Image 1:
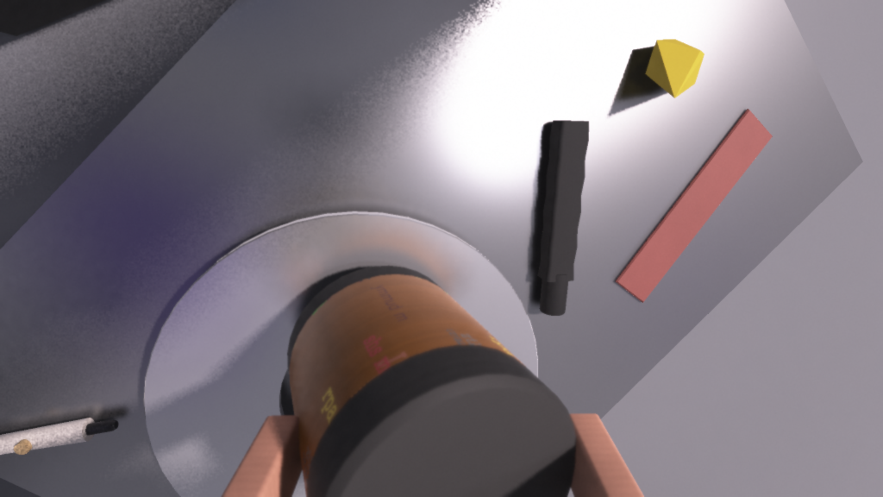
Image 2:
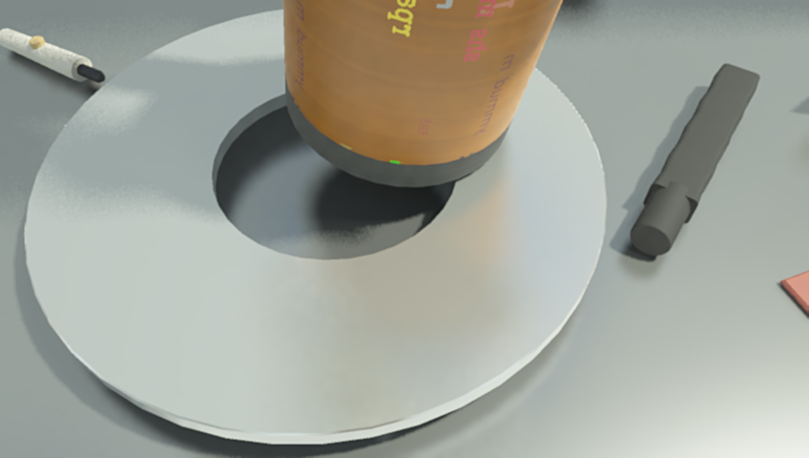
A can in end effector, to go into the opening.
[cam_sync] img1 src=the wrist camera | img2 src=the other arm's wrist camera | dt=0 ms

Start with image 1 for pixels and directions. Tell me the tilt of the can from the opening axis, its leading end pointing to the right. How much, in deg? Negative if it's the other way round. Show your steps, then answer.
Leading end at [377, 344]
50 mm back along its center line: [423, 430]
If it were straight, that would be at [391, 431]
The difference has a component of 31.6 px to the right
At about 3.68 px/mm, that's 31.6 / 3.68 = 8.6 mm
Its back end leans asin(8.6 / 50) = 10° that way, so its leading end points to the left
So: -10
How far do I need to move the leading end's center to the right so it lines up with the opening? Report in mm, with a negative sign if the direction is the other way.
-6.2
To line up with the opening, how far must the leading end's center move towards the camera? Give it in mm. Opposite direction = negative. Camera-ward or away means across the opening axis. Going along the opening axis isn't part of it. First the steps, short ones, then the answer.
Image 1: leading end at [377, 344], opening at [367, 397]
Image 2: leading end at [399, 99], opening at [336, 161]
Let g be the gap along the axis, d the offset away from image 1's camera, and s the offset to the right in image 1
s ≈ 6.2 mm
In image 1 it looks -18.0 mm out along the axis: 0.56 g + 0.83 d - 0.02 s = -18.0
In image 2 it looks 15.9 mm out along the axis: 0.71 g - 0.57 d - 0.41 s = 15.9
Solving: g = 5.6 mm, d = -25.3 mm
So: -25.3
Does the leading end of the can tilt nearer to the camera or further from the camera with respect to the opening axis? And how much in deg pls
Nearer, 3 deg
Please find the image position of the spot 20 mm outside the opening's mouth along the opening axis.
[371, 429]
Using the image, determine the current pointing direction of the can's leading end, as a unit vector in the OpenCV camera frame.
[-0.39, -0.27, 0.88]
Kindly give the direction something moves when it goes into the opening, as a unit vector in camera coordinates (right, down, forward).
[-0.22, -0.26, 0.94]
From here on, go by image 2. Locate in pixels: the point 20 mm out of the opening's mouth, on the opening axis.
[330, 105]
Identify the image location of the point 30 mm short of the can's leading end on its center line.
[414, 16]
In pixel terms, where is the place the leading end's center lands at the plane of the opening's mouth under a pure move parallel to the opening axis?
[399, 114]
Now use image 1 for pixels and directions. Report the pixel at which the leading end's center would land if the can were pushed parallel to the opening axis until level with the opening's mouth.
[375, 338]
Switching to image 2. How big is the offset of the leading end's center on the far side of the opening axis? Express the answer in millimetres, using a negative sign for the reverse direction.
18.3
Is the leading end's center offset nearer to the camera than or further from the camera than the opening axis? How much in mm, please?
Further, 18.3 mm
